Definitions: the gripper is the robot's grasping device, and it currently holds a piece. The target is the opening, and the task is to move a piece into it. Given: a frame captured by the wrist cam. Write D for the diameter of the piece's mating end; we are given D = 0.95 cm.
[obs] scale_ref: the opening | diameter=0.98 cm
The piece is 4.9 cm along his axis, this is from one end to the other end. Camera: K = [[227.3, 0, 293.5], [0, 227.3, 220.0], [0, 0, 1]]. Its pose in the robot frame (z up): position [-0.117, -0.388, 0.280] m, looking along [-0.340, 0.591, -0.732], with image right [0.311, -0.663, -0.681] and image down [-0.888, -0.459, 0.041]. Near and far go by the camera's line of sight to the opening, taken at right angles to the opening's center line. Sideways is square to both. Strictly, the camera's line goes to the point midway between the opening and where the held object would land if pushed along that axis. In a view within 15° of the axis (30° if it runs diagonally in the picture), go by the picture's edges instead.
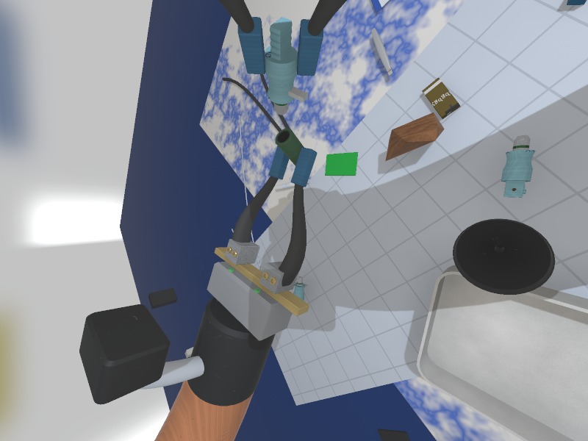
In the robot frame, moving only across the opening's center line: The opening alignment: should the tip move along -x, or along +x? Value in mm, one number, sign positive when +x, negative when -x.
-9.1
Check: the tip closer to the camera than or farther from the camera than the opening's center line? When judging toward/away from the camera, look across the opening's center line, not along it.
Farther
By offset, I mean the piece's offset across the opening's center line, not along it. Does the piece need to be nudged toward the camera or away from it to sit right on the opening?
Toward it
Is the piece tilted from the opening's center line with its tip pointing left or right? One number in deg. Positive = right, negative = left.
-28.2
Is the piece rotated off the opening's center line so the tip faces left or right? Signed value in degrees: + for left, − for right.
28.2
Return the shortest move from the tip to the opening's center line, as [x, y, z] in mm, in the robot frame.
[-9.1, -1.1, 4.4]
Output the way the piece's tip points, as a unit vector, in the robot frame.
[-0.69, 0.38, -0.61]
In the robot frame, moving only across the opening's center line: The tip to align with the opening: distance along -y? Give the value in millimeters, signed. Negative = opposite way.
1.1
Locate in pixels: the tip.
[281, 111]
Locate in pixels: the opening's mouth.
[283, 136]
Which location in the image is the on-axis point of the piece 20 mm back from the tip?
[281, 82]
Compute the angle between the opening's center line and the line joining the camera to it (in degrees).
52.1
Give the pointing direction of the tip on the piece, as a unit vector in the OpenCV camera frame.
[-0.05, 0.42, 0.91]
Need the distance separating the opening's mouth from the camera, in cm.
17.3 cm
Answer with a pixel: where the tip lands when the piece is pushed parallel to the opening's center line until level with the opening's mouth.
[290, 124]
